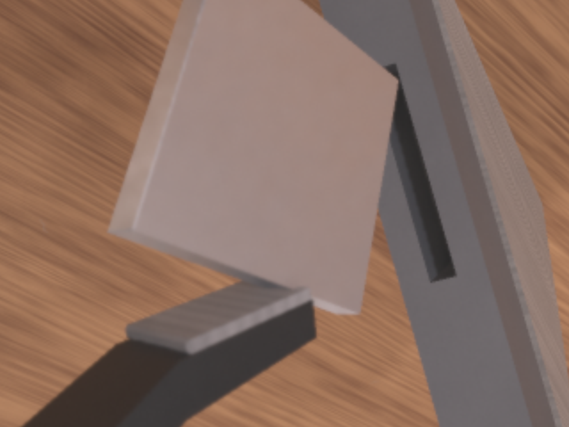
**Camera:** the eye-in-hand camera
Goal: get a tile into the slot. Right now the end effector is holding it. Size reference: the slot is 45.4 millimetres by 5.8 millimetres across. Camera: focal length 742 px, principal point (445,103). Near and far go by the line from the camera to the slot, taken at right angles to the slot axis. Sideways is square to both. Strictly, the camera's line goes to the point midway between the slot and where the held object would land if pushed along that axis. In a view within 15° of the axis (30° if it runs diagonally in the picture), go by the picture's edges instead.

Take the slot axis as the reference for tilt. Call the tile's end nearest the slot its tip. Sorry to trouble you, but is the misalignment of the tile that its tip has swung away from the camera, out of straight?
No
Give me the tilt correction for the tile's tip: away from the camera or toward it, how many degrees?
Away from the camera, 9°
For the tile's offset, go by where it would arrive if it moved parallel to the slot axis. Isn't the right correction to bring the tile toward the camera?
Yes
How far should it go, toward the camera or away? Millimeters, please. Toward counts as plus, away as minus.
+3.5 mm
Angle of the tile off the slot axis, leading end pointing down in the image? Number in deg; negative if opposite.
33
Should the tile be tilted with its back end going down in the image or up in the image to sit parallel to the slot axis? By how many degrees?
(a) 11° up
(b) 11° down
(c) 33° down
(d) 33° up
c
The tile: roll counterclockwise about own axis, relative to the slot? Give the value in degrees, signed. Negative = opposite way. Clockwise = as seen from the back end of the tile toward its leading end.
-13
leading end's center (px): (369,190)
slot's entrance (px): (412,172)
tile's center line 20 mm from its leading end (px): (298,147)
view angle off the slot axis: 16°
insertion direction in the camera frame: [0.22, -0.02, 0.98]
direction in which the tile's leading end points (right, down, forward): [0.51, 0.43, 0.75]
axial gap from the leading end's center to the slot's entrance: 18.1 mm
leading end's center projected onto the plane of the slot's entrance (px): (398,178)
